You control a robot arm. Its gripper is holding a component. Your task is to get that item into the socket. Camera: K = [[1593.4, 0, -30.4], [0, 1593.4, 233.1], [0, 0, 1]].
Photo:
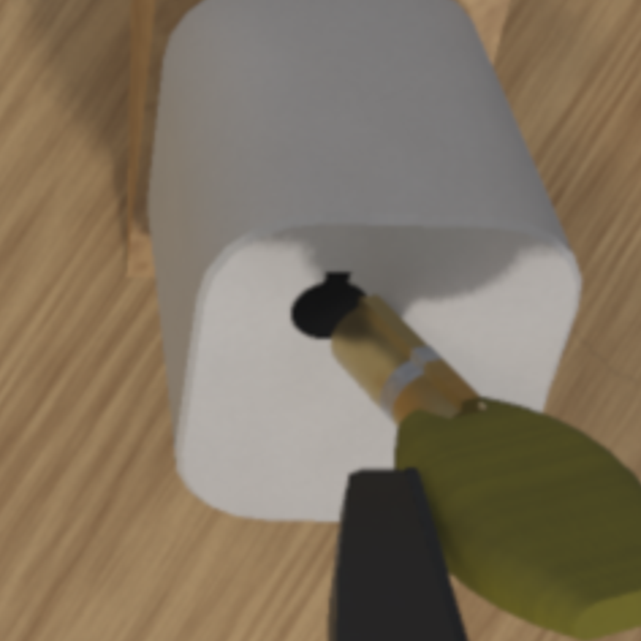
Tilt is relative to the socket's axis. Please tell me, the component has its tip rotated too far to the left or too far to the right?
Too far to the left.
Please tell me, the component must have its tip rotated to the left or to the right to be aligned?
To the right.
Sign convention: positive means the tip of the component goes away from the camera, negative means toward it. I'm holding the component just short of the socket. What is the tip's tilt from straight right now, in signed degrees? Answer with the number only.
1.9
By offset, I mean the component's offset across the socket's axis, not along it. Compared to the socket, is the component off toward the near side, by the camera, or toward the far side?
Toward the far side, 2.7 mm.
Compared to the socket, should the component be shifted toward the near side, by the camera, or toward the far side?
Toward the near side, 2.7 mm.
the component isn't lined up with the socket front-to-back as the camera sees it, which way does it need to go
forward, toward the camera
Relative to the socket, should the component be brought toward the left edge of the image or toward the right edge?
It should be brought toward the left edge.
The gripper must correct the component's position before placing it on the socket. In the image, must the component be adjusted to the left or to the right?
To the left
